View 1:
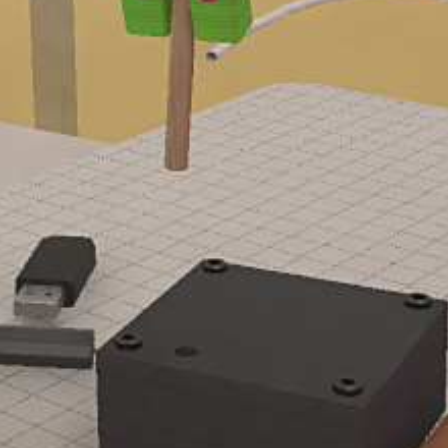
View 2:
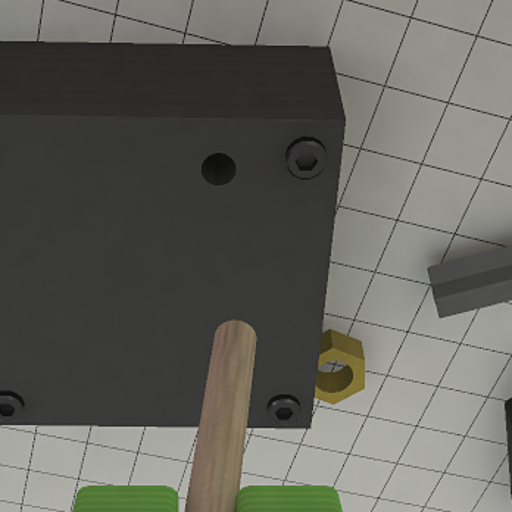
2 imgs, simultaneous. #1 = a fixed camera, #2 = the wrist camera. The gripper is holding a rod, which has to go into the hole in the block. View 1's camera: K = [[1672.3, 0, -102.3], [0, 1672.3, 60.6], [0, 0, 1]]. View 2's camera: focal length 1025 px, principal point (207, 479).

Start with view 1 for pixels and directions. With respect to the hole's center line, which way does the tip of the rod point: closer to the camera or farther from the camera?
Farther

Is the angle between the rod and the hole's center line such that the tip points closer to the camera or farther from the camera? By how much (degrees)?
Farther, 5.6°

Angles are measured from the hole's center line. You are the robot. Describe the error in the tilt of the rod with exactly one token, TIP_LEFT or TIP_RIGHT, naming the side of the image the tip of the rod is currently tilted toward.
TIP_LEFT

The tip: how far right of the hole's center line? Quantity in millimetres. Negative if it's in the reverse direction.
-1.6

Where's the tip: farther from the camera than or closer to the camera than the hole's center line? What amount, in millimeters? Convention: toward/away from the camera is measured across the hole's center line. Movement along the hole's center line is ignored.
Farther, 0.6 mm

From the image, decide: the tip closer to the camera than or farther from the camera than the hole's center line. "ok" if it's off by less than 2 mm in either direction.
ok

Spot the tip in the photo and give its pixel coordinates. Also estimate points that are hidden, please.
(175, 166)

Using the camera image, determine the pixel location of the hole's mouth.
(186, 351)

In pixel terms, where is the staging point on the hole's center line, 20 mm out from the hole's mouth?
(185, 267)

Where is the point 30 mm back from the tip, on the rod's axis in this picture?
(182, 36)

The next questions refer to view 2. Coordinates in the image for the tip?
(235, 338)

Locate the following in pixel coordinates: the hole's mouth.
(218, 169)

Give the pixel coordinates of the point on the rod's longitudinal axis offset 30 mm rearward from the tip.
(212, 501)

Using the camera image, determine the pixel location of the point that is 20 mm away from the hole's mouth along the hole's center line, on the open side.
(219, 238)

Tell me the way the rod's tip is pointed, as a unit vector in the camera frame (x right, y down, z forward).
[0.10, -0.64, 0.76]

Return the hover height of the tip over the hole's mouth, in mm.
43.2 mm

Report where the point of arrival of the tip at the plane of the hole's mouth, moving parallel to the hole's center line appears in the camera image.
(229, 169)

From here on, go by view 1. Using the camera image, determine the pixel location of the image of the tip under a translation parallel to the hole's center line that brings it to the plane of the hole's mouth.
(179, 350)

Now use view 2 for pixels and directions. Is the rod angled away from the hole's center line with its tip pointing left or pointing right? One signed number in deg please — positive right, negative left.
5.5
